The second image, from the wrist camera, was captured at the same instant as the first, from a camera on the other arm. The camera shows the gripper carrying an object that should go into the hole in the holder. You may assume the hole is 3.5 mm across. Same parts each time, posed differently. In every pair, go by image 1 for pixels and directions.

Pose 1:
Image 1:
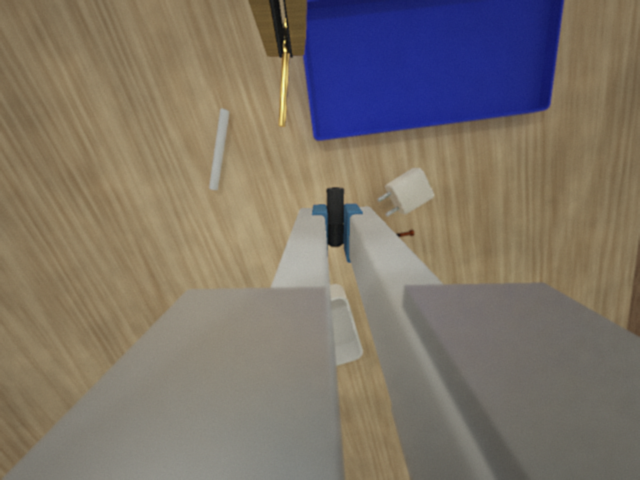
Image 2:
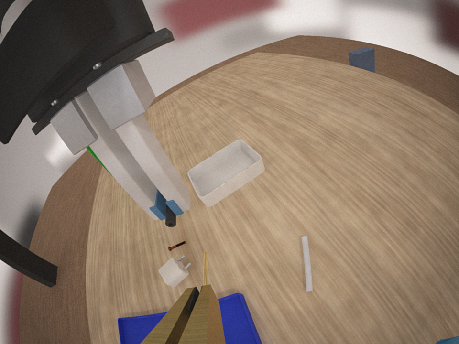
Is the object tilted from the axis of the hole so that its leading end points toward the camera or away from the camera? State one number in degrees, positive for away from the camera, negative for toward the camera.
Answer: 0

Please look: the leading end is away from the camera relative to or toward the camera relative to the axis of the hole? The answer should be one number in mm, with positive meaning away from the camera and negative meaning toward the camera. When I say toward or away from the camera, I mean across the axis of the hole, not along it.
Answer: 7.3

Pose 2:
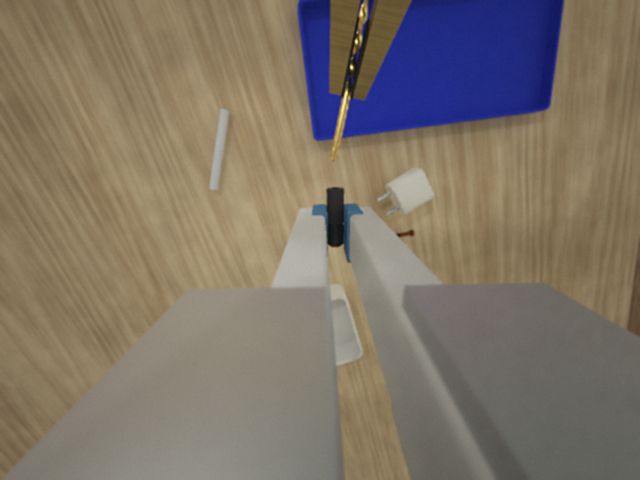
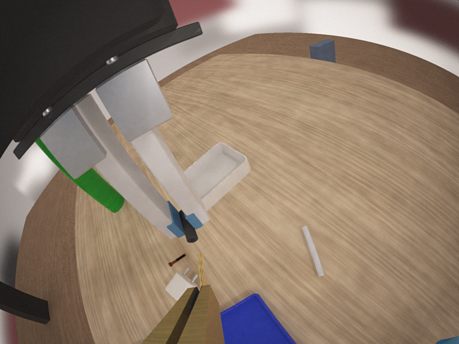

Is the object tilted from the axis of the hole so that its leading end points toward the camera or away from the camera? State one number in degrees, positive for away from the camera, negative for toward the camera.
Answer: 3

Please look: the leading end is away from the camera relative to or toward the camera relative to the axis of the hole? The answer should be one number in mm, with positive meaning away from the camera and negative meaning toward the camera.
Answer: 1.1

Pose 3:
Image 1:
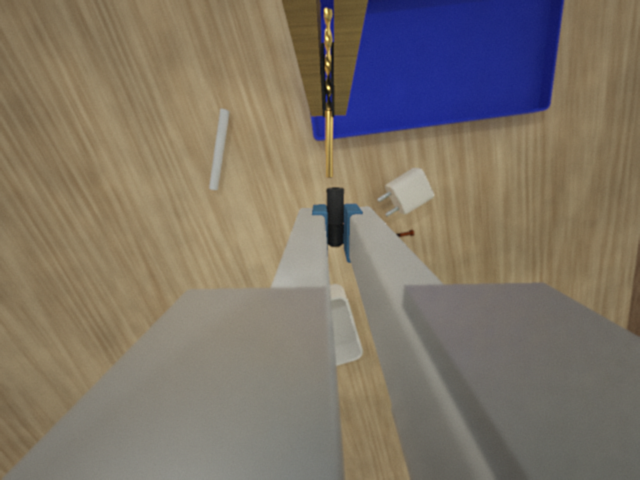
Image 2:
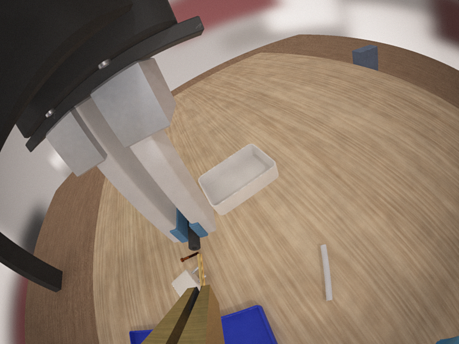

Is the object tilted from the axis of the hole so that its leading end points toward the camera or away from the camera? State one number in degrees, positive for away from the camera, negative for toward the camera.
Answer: 0

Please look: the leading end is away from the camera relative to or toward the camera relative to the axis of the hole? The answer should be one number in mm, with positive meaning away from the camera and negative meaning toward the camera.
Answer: 1.3

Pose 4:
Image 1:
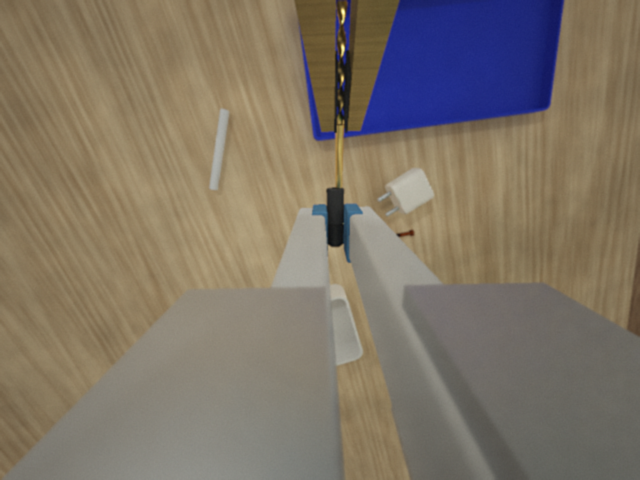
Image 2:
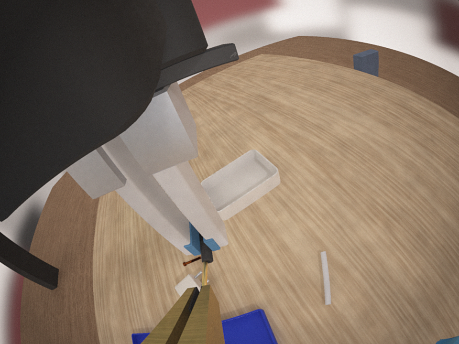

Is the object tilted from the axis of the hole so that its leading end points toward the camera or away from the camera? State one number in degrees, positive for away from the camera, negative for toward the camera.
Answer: 22

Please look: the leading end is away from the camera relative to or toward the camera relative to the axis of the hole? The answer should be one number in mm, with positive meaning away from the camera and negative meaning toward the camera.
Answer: -0.5

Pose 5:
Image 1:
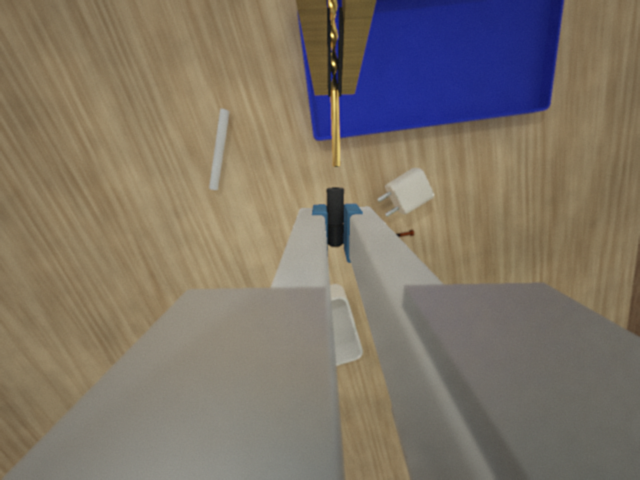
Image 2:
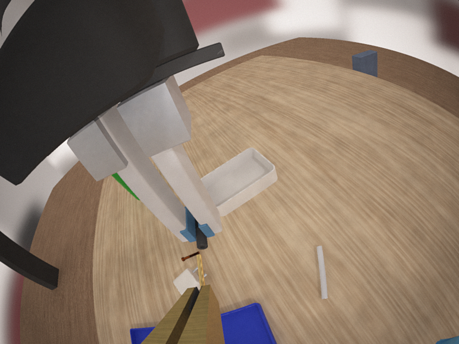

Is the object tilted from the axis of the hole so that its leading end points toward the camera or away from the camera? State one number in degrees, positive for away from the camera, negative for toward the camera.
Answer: 2

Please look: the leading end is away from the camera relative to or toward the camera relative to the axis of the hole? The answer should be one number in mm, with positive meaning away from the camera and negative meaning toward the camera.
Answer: -8.2
